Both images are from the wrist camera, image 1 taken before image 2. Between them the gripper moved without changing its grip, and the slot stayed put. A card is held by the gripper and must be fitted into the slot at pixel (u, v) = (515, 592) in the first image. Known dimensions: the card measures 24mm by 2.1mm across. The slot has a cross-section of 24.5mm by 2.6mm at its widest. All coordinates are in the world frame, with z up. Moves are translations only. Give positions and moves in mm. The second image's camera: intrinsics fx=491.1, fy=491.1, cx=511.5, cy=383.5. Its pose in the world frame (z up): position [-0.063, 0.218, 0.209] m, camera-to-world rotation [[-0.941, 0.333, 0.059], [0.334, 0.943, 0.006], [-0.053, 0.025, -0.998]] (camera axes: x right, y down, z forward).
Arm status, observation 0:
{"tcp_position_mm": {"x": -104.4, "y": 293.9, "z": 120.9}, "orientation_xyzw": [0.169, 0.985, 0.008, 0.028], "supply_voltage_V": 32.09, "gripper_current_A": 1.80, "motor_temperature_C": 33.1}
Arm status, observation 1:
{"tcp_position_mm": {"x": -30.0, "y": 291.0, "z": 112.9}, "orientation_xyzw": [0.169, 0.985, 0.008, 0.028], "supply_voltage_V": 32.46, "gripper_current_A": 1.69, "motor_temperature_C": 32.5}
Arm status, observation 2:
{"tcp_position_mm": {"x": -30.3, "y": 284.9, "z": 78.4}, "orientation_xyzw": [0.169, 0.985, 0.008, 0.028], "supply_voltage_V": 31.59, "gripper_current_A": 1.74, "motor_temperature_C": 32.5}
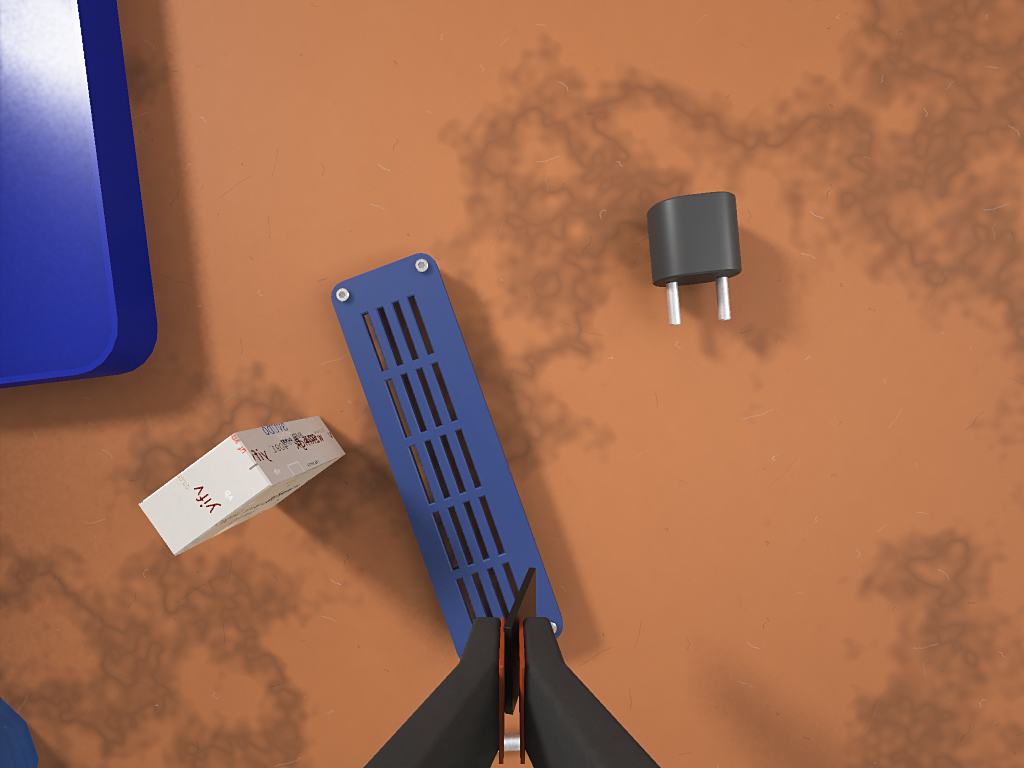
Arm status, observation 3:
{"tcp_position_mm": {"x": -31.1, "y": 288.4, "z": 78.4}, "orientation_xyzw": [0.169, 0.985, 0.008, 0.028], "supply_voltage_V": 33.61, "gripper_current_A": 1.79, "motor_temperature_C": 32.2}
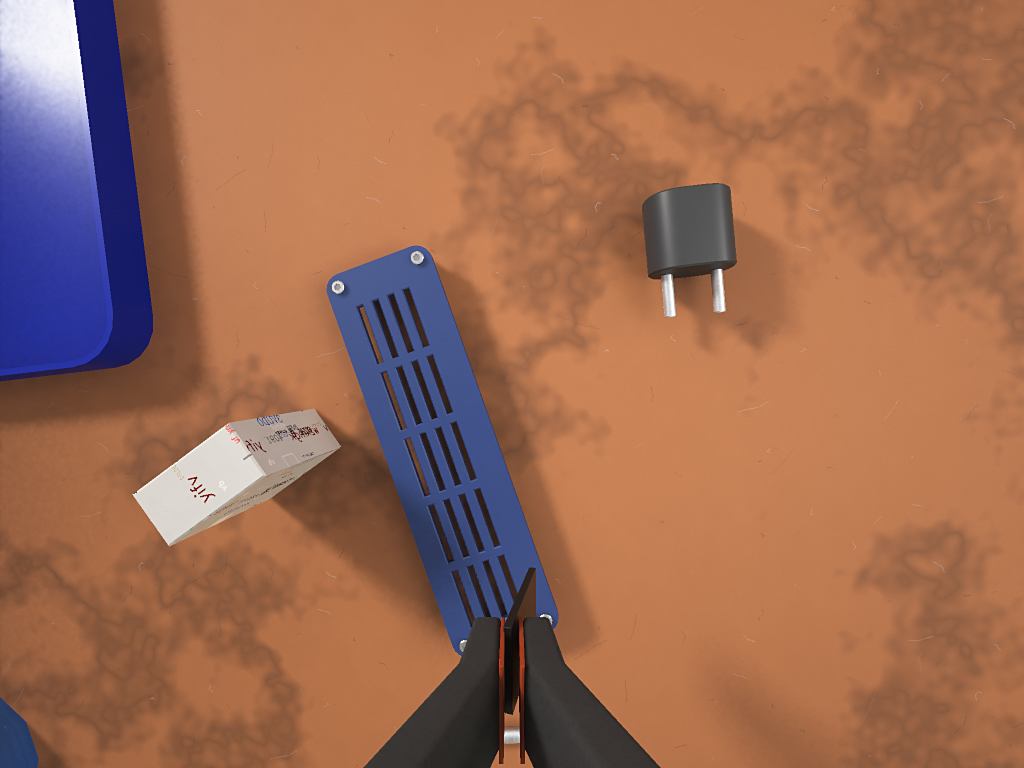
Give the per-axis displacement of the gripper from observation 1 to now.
{"x": -1.1, "y": -2.6, "z": -34.5}
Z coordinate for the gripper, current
78.4 mm
